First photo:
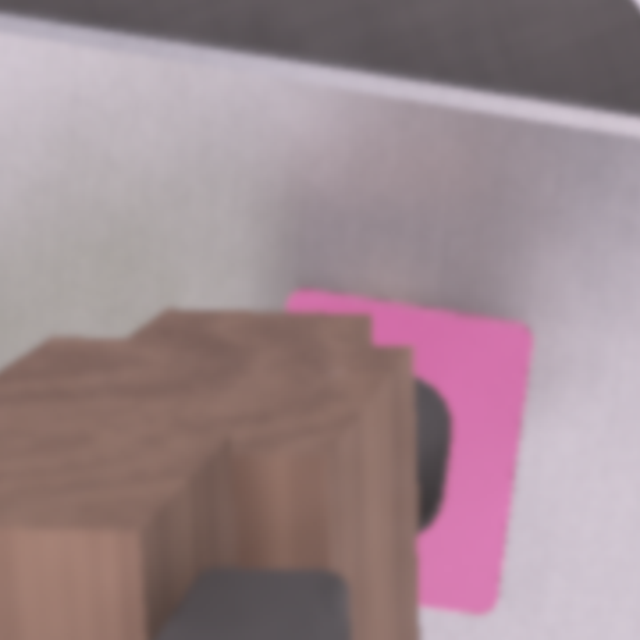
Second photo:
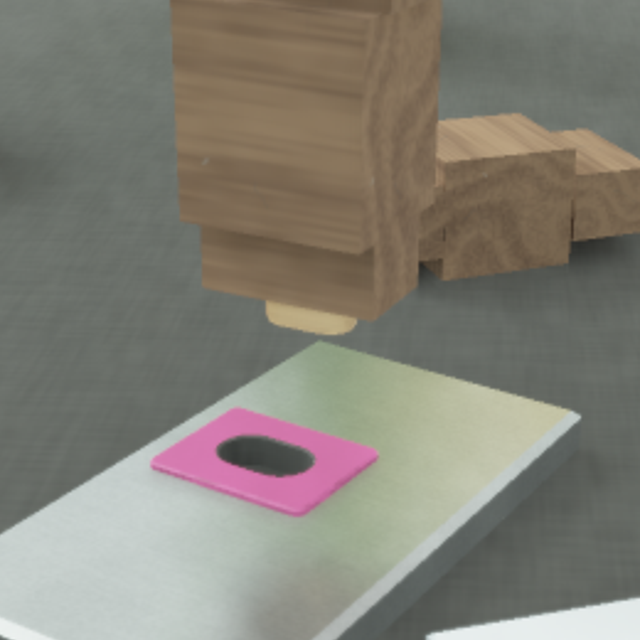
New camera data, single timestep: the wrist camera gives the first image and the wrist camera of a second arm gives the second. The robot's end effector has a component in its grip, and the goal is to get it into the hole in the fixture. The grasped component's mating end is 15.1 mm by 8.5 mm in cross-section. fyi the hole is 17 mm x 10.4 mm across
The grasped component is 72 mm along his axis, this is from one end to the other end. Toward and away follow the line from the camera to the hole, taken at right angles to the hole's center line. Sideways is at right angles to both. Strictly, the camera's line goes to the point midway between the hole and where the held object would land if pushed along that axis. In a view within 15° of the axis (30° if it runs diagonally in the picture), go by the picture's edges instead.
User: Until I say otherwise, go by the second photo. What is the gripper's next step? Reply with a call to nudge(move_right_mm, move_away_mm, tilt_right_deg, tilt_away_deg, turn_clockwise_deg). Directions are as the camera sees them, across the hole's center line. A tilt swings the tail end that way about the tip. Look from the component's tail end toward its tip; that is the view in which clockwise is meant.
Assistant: nudge(-8.2, -1.8, -1, -2, 8)
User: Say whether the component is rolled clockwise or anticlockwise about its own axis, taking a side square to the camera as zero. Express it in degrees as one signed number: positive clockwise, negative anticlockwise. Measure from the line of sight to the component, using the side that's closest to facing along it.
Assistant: 27
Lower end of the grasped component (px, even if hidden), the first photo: (291, 460)
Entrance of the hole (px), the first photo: (393, 457)
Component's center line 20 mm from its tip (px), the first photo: (236, 527)
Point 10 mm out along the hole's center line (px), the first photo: (378, 486)
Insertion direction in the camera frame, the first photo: [-0.02, -0.29, 0.96]
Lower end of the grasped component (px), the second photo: (311, 321)
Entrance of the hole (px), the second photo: (265, 455)
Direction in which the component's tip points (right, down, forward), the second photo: [-0.06, 0.88, 0.46]
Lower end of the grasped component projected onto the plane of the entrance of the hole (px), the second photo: (314, 448)
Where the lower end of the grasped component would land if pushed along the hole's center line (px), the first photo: (335, 395)
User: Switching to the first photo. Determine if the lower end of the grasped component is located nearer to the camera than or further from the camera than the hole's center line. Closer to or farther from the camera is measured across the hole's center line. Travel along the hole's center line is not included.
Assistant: Nearer
